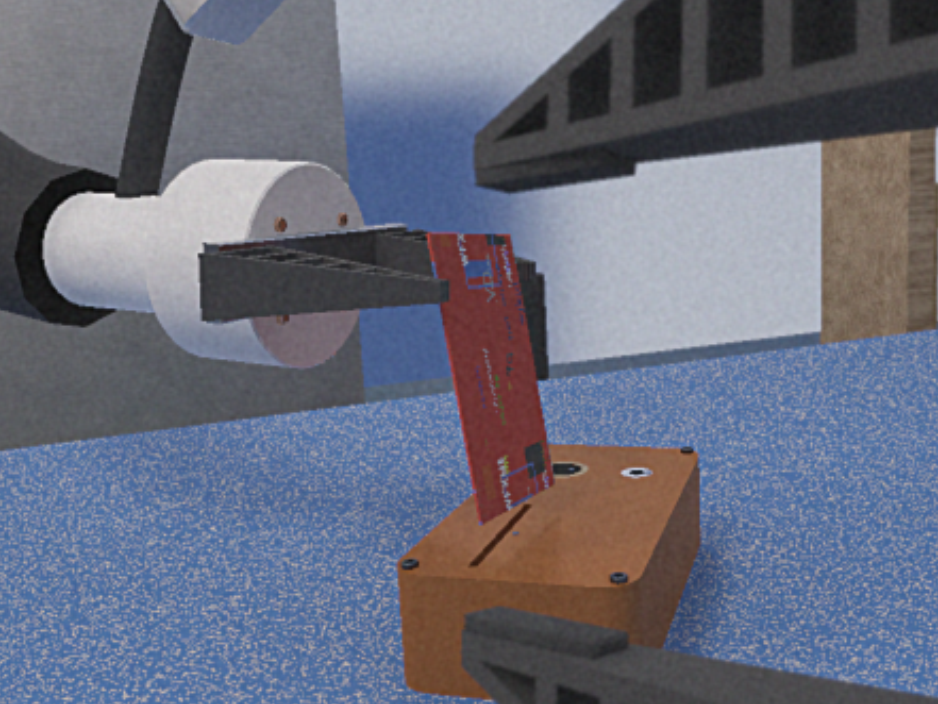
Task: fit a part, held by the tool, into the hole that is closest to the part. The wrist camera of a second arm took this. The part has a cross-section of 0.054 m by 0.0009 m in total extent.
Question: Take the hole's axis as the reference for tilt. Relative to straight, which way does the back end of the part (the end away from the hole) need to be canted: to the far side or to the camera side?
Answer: Camera side
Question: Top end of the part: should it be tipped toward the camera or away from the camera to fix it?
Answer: toward
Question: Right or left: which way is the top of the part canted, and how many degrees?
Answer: Left, 7 degrees
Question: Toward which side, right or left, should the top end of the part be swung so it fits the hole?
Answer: right
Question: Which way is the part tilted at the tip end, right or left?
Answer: Right
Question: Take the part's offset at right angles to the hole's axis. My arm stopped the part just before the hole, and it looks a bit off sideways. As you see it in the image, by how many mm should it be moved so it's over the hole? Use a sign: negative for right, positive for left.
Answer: +6.0 mm
